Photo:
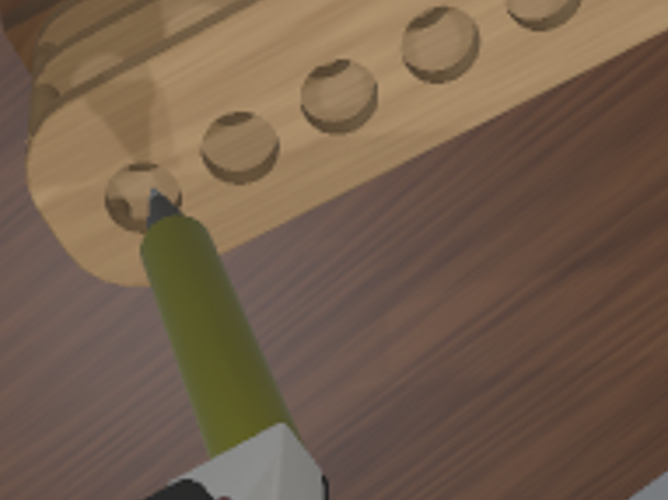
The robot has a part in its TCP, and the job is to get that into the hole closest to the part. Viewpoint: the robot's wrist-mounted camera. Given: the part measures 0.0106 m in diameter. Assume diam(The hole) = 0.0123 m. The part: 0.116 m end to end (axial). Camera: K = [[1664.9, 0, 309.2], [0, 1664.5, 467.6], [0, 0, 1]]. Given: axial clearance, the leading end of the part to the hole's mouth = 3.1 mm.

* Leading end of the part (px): (153, 190)
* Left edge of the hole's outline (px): (104, 200)
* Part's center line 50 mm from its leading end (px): (206, 324)
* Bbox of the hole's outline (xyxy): [104, 162, 181, 233]
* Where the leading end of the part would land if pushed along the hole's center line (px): (152, 182)
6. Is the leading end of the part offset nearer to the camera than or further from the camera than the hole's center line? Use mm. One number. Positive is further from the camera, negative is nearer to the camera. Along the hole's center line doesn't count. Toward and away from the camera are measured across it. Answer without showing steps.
-2.7
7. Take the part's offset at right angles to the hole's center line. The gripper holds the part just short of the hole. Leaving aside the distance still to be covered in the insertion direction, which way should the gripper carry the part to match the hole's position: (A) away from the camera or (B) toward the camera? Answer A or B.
A
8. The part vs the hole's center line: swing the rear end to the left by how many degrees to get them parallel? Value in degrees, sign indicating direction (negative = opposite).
6
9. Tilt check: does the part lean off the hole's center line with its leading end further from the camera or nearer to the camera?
Further
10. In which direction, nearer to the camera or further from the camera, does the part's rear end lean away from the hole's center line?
Nearer
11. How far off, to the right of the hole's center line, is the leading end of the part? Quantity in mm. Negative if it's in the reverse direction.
1.7
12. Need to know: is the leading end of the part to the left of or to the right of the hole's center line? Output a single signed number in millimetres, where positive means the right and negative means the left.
1.7
